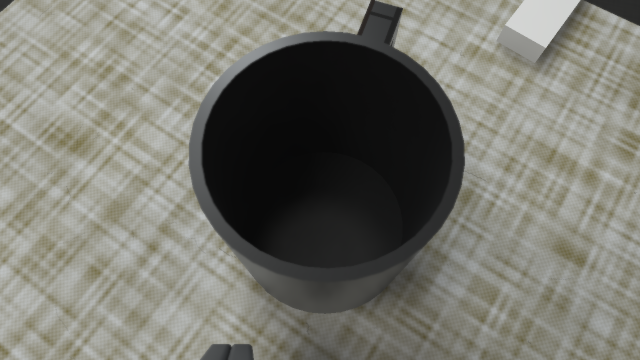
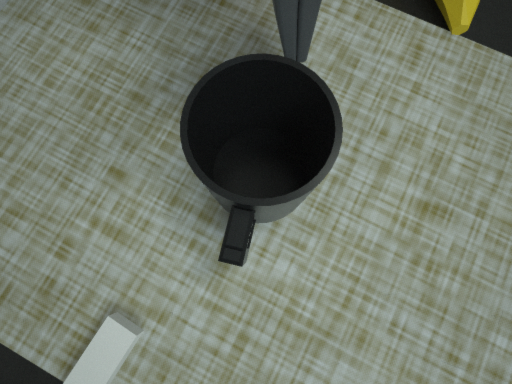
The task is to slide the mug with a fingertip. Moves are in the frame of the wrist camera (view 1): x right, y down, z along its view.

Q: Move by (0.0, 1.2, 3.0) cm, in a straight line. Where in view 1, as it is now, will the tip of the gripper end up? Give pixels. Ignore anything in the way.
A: (247, 352)

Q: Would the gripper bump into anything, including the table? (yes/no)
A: no
